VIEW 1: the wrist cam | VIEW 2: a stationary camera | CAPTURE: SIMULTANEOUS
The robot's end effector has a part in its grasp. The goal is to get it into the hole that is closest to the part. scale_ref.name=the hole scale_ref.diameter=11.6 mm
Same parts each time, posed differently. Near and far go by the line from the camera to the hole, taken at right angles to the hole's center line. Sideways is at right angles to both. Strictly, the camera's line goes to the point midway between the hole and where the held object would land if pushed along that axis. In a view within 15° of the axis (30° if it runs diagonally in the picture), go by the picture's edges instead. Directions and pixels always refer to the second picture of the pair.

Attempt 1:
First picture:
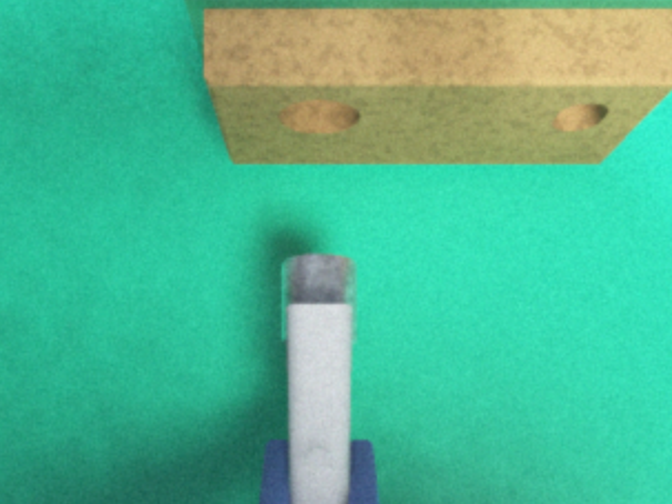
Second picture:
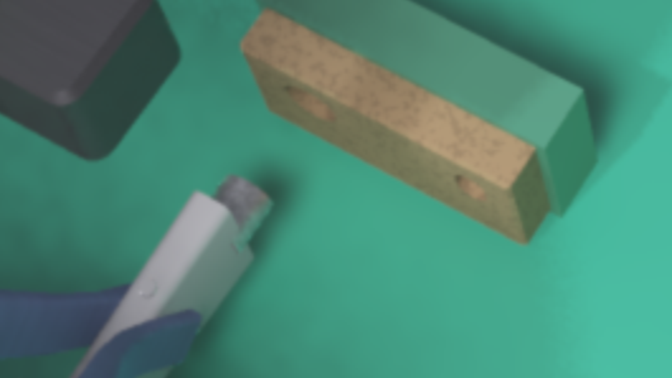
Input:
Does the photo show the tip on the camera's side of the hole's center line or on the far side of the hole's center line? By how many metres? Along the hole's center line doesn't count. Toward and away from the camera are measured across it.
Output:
0.000 m

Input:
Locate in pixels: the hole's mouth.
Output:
(310, 103)

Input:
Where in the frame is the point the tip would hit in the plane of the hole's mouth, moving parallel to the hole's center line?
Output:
(310, 103)

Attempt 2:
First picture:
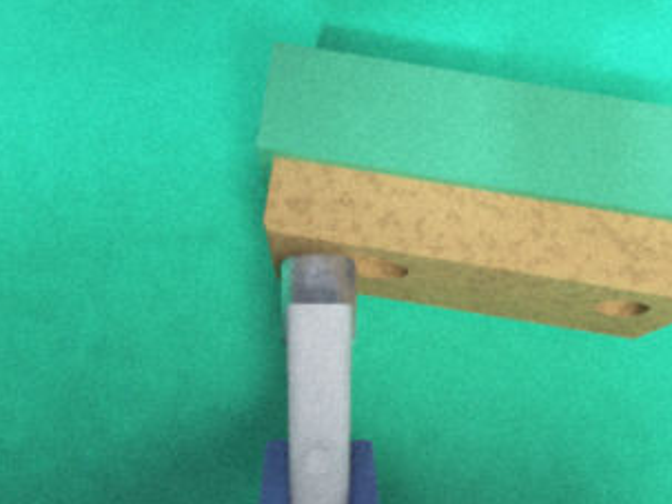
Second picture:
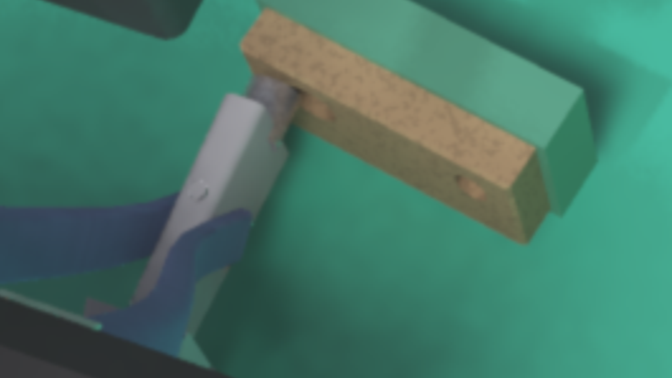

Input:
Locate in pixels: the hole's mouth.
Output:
(310, 103)

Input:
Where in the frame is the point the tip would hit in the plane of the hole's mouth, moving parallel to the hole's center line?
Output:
(279, 83)

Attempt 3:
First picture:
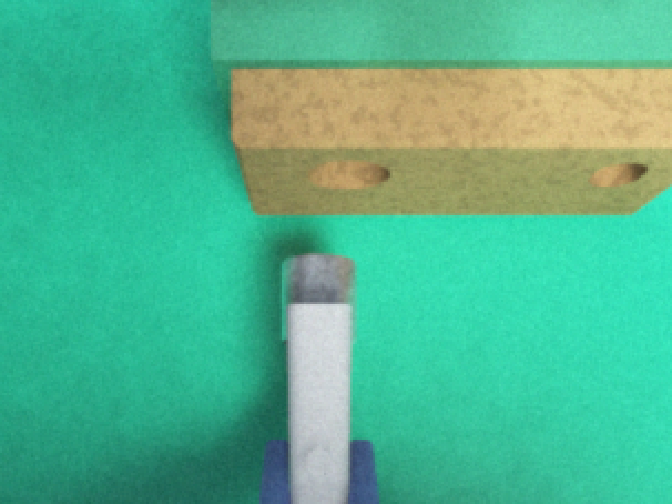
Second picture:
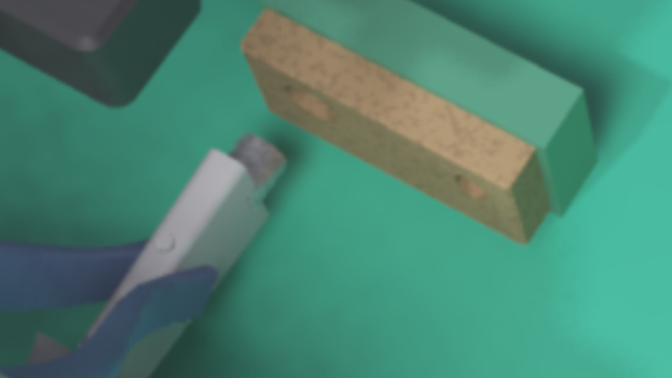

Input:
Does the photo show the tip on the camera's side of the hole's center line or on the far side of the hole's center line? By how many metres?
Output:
far side, 0.005 m

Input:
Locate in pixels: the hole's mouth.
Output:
(310, 103)

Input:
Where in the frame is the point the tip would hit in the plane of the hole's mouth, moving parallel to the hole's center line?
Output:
(297, 102)

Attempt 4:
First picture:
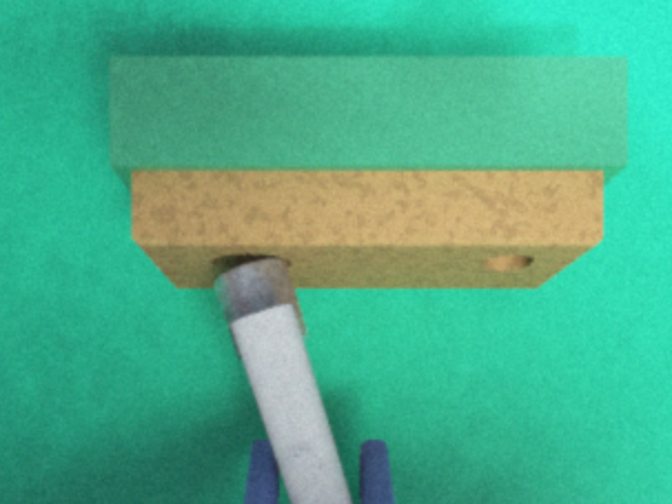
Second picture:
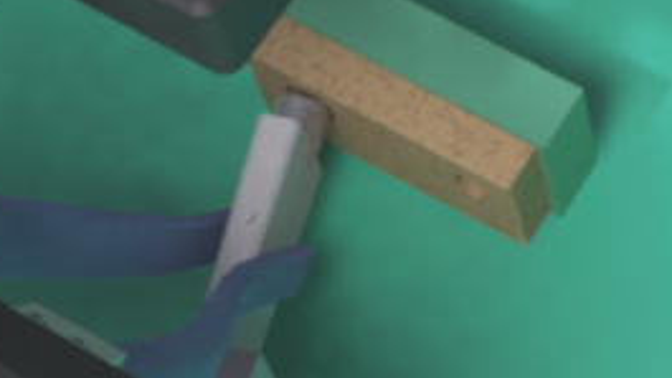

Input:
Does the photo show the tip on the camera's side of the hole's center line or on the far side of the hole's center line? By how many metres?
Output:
camera's side, 0.002 m

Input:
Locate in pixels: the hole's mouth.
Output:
(310, 103)

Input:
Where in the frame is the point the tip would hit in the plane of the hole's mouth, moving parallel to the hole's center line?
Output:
(308, 98)
